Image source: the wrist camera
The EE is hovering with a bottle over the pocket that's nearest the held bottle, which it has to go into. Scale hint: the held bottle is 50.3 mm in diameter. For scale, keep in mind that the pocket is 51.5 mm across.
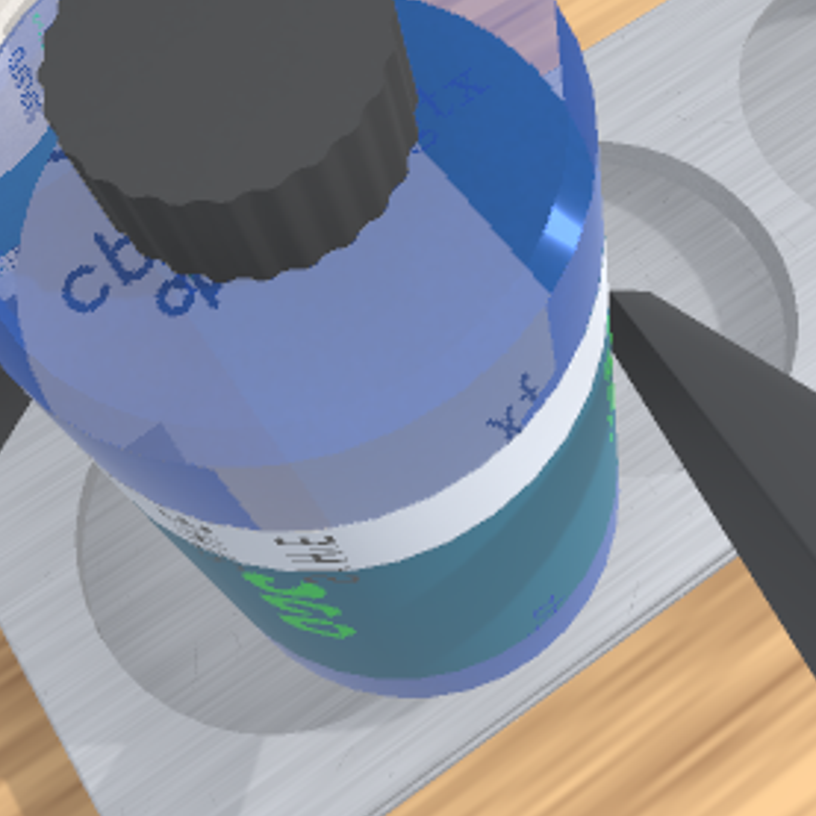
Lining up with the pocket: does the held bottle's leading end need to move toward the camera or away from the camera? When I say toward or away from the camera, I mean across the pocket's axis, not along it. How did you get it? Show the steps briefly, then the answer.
Lower end at [409, 484], pocket at [267, 526]
Gap along the axis ≈ 15.7 mm
Pushed straight in, it lands at [404, 519]
Its miss has a component of 10.1 px away from the camera
Scale that way ≈ 7.57 px/mm
Offset = 10.1 / 7.57 = 1.3 mm
So: toward

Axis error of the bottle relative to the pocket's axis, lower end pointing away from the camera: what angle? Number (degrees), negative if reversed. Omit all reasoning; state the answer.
-1

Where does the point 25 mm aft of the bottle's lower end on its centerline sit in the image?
[378, 415]

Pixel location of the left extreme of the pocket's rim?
[76, 521]

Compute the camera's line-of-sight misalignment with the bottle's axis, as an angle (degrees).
19

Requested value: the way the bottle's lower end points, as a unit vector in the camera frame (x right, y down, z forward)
[0.23, 0.52, 0.82]

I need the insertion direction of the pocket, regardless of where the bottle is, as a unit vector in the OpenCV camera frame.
[0.06, 0.52, 0.85]

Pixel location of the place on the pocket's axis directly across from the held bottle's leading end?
[262, 492]
